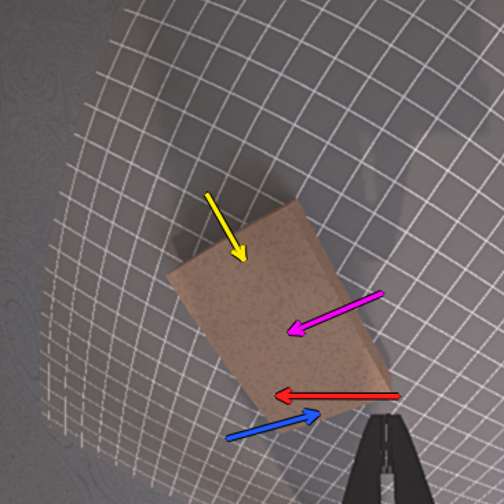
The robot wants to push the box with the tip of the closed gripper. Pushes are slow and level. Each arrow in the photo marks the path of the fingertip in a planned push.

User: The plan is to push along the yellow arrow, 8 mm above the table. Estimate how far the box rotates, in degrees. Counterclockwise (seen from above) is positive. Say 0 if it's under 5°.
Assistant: 0
